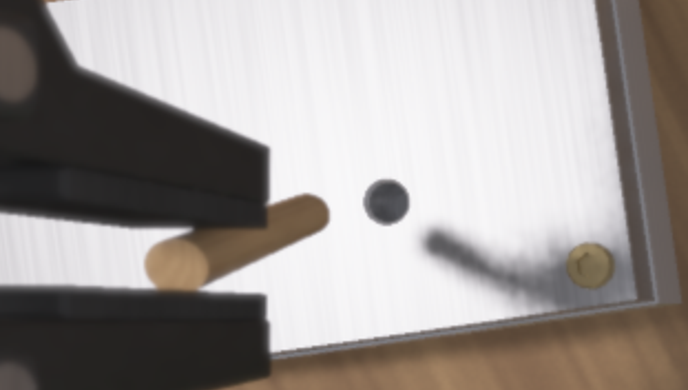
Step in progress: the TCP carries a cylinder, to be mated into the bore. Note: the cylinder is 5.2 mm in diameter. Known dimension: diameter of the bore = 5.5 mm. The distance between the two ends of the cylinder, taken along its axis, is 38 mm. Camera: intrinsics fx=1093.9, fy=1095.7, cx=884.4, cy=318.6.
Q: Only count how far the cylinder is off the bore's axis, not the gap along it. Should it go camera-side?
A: Yes.
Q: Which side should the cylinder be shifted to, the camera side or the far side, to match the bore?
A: The camera side, 0.7 mm.
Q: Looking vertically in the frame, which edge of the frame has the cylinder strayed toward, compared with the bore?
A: The bottom edge
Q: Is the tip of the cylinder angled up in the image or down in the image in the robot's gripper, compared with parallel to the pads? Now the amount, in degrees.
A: Up, 12.5°
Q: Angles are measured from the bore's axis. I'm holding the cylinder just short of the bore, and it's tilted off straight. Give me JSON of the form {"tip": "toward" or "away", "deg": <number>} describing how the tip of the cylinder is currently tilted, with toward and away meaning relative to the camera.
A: {"tip": "away", "deg": 13.7}
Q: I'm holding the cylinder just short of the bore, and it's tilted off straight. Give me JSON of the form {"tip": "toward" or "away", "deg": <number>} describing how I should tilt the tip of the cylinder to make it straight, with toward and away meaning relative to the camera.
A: {"tip": "toward", "deg": 13.7}
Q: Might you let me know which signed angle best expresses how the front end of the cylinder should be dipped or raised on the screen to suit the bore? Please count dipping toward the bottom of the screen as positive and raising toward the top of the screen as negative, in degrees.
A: +9.9°
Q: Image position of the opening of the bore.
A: (386, 202)
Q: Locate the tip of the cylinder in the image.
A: (308, 213)
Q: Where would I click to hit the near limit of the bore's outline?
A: (405, 206)
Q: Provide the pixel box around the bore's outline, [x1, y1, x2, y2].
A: [367, 182, 406, 221]
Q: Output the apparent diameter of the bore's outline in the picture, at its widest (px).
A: 39 px
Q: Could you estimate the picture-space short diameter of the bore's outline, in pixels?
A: 39 px
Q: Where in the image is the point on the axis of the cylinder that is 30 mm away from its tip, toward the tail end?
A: (212, 252)
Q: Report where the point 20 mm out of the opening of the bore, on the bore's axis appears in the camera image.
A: (311, 184)
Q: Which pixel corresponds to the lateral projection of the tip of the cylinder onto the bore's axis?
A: (319, 186)
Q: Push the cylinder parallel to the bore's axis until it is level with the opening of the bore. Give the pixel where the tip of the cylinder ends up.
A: (376, 226)
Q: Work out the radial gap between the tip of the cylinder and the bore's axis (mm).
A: 3.7 mm
